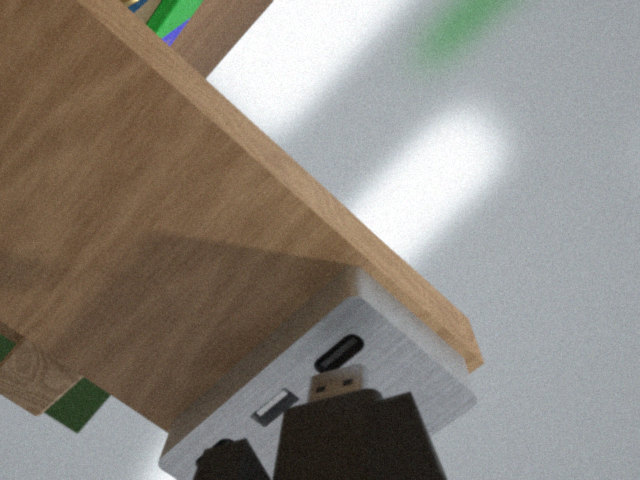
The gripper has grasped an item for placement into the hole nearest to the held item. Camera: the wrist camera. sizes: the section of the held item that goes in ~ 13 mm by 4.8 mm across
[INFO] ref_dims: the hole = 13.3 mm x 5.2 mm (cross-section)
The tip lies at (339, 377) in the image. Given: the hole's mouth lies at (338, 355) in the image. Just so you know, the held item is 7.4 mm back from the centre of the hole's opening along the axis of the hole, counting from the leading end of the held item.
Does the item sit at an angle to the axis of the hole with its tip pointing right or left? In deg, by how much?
Right, 2.0 deg
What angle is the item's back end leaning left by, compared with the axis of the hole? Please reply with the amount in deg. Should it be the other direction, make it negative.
2.0
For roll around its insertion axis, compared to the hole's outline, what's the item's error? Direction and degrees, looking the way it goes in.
Clockwise 24.7°
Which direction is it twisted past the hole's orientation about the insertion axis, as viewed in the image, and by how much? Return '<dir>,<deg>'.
clockwise,24.7
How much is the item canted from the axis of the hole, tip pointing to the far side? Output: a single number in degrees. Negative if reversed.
-2.0
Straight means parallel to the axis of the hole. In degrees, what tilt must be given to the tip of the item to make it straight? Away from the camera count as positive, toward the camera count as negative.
+2.0°
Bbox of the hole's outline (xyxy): [314, 334, 364, 375]
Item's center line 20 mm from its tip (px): (335, 454)
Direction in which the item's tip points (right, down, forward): [0.07, -0.47, 0.88]
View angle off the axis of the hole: 37.2 deg
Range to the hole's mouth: 12.7 cm
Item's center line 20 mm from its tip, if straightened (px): (339, 451)
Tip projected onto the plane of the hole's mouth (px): (339, 355)
